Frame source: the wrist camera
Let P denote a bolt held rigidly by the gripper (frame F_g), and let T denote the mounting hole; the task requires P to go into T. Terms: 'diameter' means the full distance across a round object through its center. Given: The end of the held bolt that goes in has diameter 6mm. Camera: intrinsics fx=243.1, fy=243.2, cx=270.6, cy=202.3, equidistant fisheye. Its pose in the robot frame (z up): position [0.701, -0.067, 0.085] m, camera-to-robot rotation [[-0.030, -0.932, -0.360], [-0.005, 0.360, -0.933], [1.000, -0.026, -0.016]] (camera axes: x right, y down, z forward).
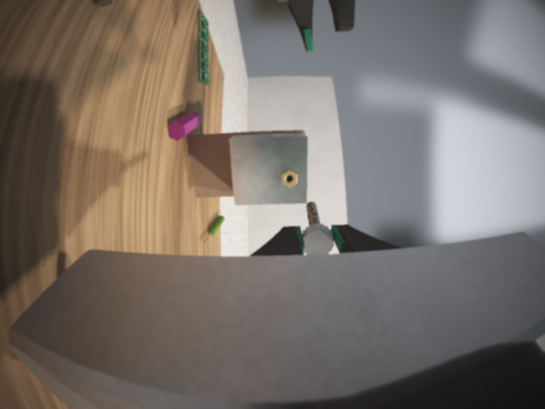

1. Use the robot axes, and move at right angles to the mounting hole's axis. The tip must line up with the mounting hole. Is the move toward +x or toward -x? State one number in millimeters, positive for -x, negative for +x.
6
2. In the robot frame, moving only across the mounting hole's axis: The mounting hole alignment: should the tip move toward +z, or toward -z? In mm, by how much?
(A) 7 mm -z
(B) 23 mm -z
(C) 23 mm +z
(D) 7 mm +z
A
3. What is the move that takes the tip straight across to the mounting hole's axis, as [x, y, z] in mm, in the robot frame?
[-5.6, 0.0, -7.3]
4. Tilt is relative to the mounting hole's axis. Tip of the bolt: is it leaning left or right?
Right.
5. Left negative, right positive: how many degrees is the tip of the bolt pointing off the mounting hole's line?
5°
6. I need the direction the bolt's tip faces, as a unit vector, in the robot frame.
[0.04, -1.00, 0.07]
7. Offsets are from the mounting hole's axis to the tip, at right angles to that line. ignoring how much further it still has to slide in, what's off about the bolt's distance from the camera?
it's too close
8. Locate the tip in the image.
(311, 205)
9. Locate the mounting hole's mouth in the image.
(289, 179)
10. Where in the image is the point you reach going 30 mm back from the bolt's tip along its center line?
(316, 232)
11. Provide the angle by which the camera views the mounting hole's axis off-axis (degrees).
16 deg
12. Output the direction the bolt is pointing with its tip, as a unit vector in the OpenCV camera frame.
[0.07, -0.40, 0.91]
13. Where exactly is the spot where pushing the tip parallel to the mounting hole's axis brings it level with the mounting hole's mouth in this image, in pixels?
(297, 172)
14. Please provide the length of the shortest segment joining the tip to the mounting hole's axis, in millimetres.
9 mm
